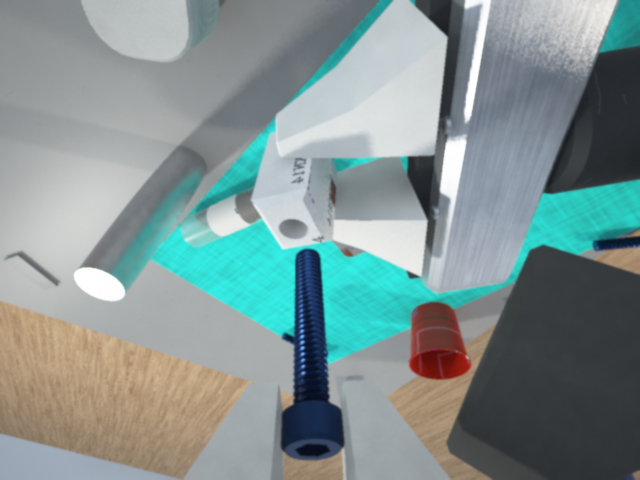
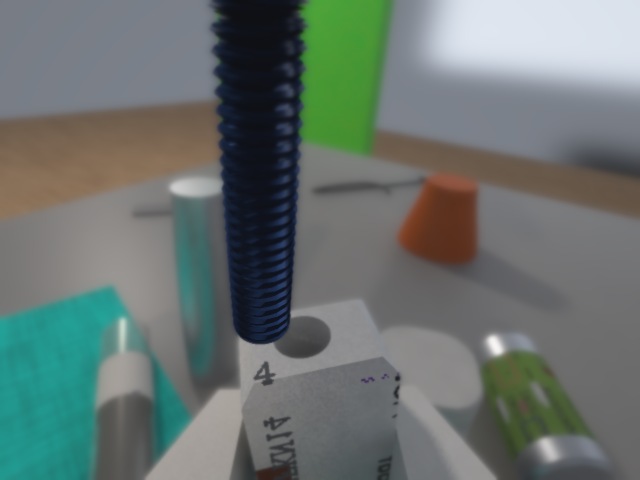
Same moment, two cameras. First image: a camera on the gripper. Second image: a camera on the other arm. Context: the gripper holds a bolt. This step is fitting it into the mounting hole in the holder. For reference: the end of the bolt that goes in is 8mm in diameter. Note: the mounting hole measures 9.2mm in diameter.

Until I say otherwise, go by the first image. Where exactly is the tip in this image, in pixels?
(308, 257)

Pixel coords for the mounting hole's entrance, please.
(293, 229)

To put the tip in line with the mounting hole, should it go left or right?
left

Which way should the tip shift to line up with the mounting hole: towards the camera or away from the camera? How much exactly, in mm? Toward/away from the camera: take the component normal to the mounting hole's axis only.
towards, 3.6 mm

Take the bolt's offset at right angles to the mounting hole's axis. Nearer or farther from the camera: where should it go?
nearer

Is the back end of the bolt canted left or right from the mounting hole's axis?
right

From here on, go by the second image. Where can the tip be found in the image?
(262, 322)

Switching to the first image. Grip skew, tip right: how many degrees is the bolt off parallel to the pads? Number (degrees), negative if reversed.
0

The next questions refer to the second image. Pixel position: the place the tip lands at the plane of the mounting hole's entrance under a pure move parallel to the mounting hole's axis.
(267, 358)

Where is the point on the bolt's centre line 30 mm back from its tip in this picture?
(260, 99)

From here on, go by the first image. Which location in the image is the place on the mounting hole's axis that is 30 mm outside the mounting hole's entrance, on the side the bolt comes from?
(279, 316)

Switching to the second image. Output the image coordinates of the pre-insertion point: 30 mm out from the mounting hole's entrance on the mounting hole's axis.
(284, 146)

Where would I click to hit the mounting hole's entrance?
(301, 335)

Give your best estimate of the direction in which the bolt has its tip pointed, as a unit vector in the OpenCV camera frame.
[-0.09, 0.79, 0.60]

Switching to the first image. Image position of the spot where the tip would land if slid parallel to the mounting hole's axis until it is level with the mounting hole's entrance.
(310, 239)

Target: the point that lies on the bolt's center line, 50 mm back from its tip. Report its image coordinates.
(312, 430)

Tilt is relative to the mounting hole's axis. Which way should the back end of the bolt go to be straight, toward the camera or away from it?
Away from the camera, by 9°.

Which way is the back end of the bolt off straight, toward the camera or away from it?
Toward the camera, by 9°.

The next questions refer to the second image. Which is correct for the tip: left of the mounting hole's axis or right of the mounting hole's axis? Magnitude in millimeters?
left, 5.5 mm

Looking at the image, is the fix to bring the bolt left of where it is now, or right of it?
The fix is to bring it right.
